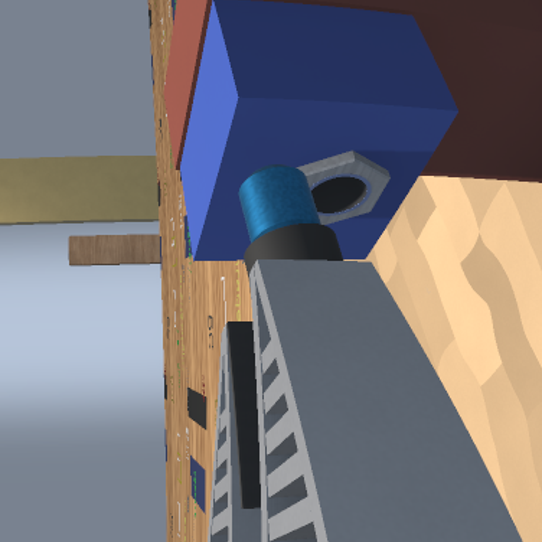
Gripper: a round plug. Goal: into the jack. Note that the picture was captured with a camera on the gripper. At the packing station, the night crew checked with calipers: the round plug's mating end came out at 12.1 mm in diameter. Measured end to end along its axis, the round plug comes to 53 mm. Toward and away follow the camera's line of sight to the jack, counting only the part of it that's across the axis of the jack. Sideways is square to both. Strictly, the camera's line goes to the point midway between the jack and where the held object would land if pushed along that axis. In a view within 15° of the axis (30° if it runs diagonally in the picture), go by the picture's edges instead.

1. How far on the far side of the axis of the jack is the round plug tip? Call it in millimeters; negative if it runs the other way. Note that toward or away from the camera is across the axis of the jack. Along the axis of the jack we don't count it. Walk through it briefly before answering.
Tip at [270, 178], jack at [337, 195]
Gap along the axis ≈ 6.4 mm
Pushed straight in, it lands at [263, 150]
Its miss has a component of 61.6 px nearer to the camera
Scale that way ≈ 3.11 px/mm
Offset = 61.6 / 3.11 = 19.8 mm
Final answer: -19.8
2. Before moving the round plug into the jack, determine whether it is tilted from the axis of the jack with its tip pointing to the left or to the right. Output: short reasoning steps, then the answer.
Tip at [270, 178]
10 mm back along its center line: [284, 227]
If it were straight, that would be at [281, 226]
The difference has a component of 2.9 px to the right
At about 5.97 px/mm, that's 2.9 / 5.97 = 0.5 mm
Its rear end leans asin(0.5 / 10) = 3° that way, so its tip points to the left
Final answer: left
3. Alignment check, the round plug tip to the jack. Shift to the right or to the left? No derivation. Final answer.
right
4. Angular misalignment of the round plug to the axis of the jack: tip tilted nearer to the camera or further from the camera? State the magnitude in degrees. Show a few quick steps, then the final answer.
Tip at [270, 178]
10 mm back along its center line: [284, 227]
If it were straight, that would be at [281, 226]
The difference has a component of 2.0 px further from the camera
At about 3.21 px/mm, that's 2.0 / 3.21 = 0.6 mm
Its rear end leans asin(0.6 / 10) = 3° that way, so its tip points nearer to the camera
Final answer: 3° nearer
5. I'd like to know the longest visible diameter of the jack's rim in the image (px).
61
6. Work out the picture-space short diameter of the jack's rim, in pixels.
34
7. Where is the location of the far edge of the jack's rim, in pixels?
[340, 211]
